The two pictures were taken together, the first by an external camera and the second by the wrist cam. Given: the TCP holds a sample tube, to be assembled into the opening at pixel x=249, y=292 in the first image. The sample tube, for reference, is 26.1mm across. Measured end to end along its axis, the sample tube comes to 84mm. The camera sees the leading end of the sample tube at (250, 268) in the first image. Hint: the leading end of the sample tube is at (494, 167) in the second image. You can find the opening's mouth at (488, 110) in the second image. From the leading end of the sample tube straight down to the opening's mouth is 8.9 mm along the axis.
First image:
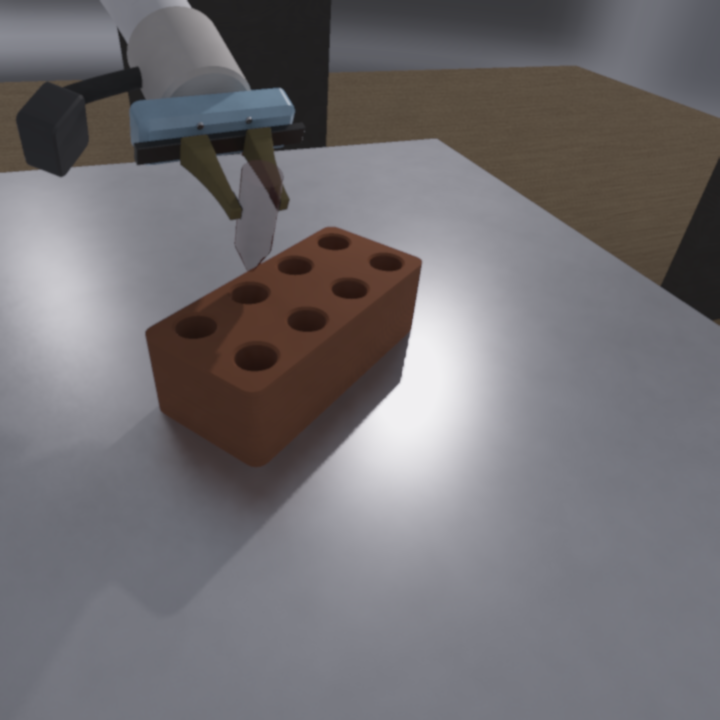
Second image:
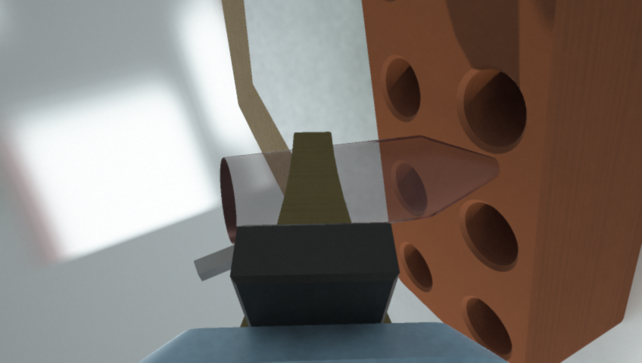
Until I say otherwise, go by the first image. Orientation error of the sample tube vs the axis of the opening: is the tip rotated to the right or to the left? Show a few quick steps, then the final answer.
Tip at (250, 268)
50 mm back along its center line: (257, 215)
If it were straight, that would be at (246, 203)
The difference has a component of 9.5 px to the right
At about 1.52 px/mm, that's 9.5 / 1.52 = 6.2 mm
Its tail end leans asin(6.2 / 50) = 7° that way, so its tip points to the left
Answer: Left
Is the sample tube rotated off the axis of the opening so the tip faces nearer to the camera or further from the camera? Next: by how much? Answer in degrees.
16° further
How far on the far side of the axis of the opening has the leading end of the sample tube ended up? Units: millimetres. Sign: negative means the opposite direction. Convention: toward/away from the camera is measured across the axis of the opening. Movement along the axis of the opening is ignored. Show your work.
The first image: tip at (250, 268), opening at (249, 292)
The second image: tip at (494, 167), opening at (488, 110)
Let g be the gap along the axis, d the offset away from the first image's camera, and s the offset to the right in the first image
s ≈ 1.4 mm
In the first image it looks 17.3 mm out along the axis: 0.85 g + 0.53 d = 17.3
In the second image it looks 17.8 mm across the axis (down is positive): 0.95 d + 0.3 s = 17.8
Solving: g = 8.9 mm, d = 18.3 mm
Answer: +18.3
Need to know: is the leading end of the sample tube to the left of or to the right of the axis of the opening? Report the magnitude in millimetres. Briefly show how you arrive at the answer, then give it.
Tip at (250, 268), opening at (249, 292)
Gap along the axis ≈ 8.9 mm
Pushed straight in, it lands at (250, 279)
Its miss has a component of 2.0 px to the right
Scale that way ≈ 1.4 px/mm
Offset = 2.0 / 1.4 = 1.4 mm
Answer: 1.4 mm right
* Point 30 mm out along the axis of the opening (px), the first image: (247, 255)
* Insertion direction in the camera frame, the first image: [-0.07, 0.78, 0.62]
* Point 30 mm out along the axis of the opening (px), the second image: (414, 137)
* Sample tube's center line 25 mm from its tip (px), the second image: (418, 177)
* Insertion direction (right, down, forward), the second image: [0.90, -0.33, 0.29]
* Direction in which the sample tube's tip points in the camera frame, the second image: [0.99, -0.12, 0.09]
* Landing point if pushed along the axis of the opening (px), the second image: (514, 159)
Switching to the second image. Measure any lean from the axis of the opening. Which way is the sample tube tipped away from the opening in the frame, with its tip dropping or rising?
dropping
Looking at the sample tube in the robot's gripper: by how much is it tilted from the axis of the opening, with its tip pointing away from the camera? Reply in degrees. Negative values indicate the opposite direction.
-11
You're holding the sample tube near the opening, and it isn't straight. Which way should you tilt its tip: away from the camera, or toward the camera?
away
